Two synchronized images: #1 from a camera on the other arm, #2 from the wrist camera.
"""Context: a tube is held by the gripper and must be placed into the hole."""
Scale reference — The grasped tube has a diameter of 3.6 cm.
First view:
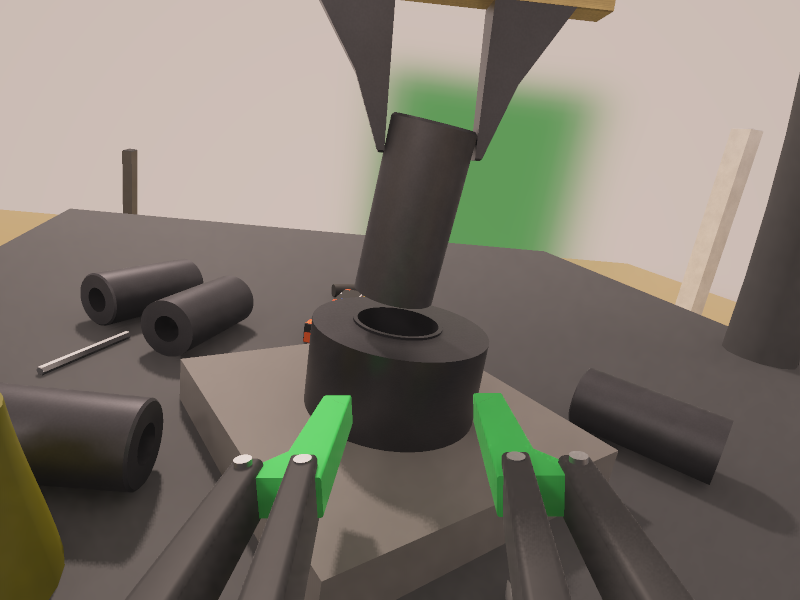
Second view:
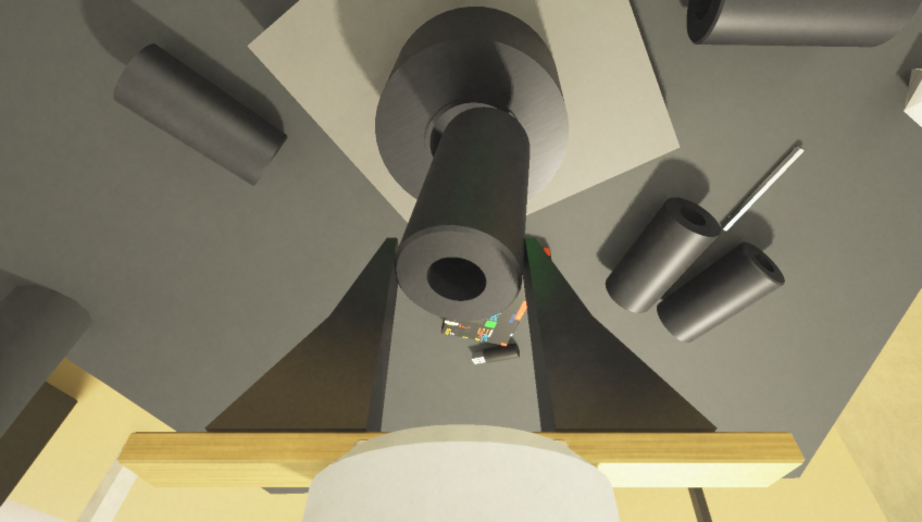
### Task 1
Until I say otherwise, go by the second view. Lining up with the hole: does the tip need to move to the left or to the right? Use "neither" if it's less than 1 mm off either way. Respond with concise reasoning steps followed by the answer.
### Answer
Tip at (484, 150), hole at (474, 145)
Gap along the axis ≈ 15.1 mm
Pushed straight in, it lands at (485, 132)
Its miss has a component of 10.6 px to the right
Scale that way ≈ 2.33 px/mm
Offset = 10.6 / 2.33 = 4.5 mm
Answer: left

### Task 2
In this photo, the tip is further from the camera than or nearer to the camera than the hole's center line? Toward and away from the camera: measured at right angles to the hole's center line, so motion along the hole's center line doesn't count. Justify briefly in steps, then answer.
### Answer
The second view: tip at (484, 150), hole at (474, 145)
The first view: tip at (393, 293), hole at (398, 320)
Let g be the gap along the axis, d the offset away from the second view's camera, and s the offset to the right in the second view
s ≈ 4.5 mm
In the second view it looks 1.6 mm out along the axis: 0.49 g + 0.87 d - 0.02 s = 1.6
In the first view it looks 12.0 mm out along the axis: 0.95 g + 0.32 d - 0.02 s = 12.0
Solving: g = 14.9 mm, d = -6.4 mm
Answer: nearer

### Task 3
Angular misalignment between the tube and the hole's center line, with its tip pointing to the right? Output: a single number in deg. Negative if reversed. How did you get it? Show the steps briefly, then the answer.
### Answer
Tip at (484, 150)
50 mm back along its center line: (468, 225)
If it were straight, that would be at (481, 231)
The difference has a component of 13.3 px to the left
At about 3.14 px/mm, that's 13.3 / 3.14 = 4.2 mm
Its rear end leans asin(4.2 / 50) = 5° that way, so its tip points to the right
Answer: 5

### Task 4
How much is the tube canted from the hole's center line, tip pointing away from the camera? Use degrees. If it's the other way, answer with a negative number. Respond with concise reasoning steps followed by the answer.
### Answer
Tip at (484, 150)
50 mm back along its center line: (468, 225)
If it were straight, that would be at (481, 231)
The difference has a component of 4.8 px nearer to the camera
At about 2.41 px/mm, that's 4.8 / 2.41 = 2.0 mm
Its rear end leans asin(2.0 / 50) = 2° that way, so its tip points further from the camera
Answer: 2

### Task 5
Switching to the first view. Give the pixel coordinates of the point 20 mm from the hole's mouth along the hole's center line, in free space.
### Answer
(404, 280)

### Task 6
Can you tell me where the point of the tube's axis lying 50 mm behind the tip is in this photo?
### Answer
(420, 183)

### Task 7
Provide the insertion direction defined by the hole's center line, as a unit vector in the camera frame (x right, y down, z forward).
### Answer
[-0.15, 0.95, 0.29]

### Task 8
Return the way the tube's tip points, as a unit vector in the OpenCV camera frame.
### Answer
[-0.23, 0.92, 0.32]

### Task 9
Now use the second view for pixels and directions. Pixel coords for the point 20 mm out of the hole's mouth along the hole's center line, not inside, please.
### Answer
(472, 171)

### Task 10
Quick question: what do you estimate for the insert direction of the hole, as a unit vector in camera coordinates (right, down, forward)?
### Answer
[0.06, -0.69, 0.72]

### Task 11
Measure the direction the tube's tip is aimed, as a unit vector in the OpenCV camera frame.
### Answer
[0.14, -0.66, 0.74]

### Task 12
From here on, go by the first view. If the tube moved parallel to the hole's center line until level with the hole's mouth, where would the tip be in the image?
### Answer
(388, 324)
